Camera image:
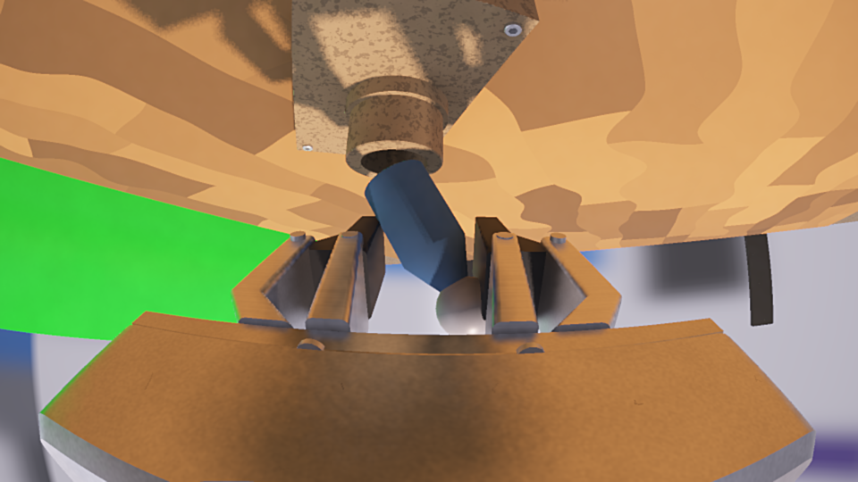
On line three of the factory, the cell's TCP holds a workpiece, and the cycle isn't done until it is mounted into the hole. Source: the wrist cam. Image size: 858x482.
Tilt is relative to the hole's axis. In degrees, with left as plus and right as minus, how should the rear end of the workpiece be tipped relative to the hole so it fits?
+29°
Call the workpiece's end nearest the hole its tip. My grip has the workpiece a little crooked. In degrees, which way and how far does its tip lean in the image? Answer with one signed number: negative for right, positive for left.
29°
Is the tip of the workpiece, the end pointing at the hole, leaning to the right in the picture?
No
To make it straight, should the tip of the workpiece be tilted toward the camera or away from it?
The tip should be tilted 6° toward the camera.
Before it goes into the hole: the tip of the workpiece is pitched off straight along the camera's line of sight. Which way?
Away from the lens
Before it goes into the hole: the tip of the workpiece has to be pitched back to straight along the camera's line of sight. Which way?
Toward the lens
